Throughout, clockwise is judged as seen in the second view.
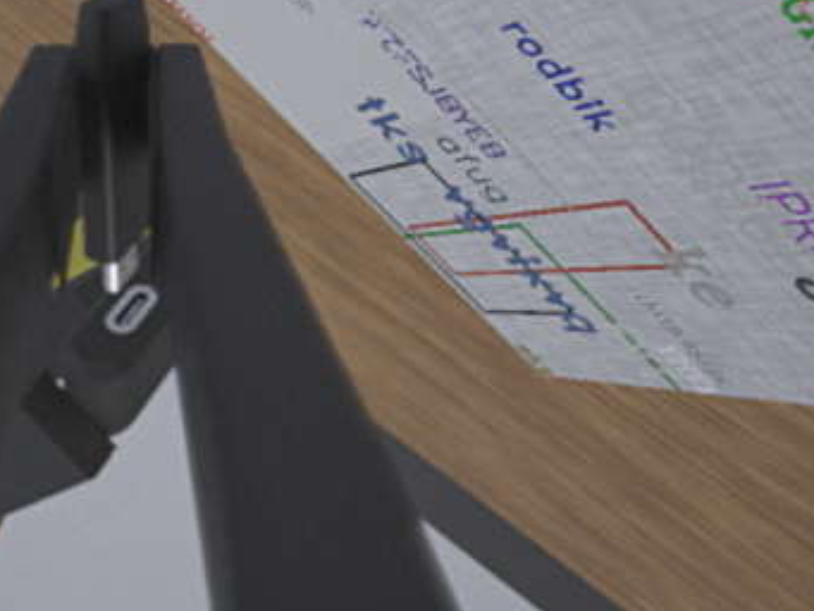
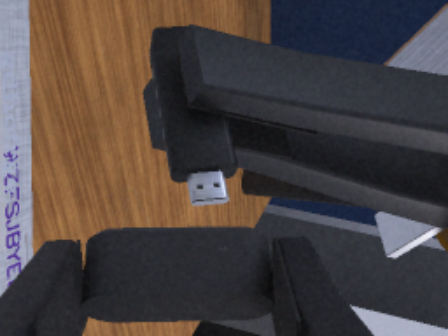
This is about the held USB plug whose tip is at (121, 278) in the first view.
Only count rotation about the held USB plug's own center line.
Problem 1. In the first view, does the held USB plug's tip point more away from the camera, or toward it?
away
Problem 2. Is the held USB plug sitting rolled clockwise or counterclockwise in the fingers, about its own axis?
counterclockwise
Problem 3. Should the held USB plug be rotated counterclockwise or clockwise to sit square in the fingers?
clockwise
